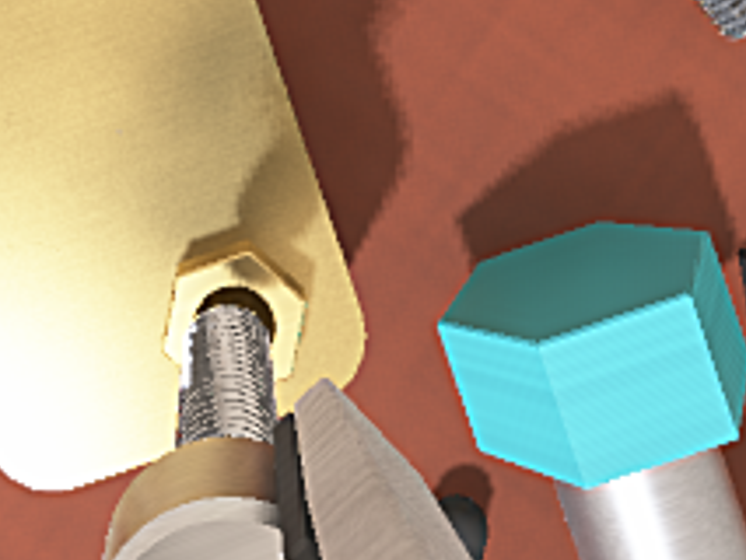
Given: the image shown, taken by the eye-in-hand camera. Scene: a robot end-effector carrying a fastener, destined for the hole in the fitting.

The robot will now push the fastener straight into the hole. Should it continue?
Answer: No. Tilt the fastener's back end 3.6° toward the viewer, pivoting on its leading end. Shift the fastener 1.0 mm to the right and 2.7 mm away from the viewer. Then slide it straight in.
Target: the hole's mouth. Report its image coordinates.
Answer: [234, 327]
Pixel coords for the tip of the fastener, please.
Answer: [226, 346]
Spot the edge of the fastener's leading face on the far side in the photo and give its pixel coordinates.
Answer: [226, 389]
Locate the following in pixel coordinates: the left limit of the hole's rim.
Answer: [192, 327]
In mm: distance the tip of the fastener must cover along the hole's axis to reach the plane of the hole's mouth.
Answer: 14.8 mm
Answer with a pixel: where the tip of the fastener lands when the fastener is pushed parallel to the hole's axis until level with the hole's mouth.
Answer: [227, 308]
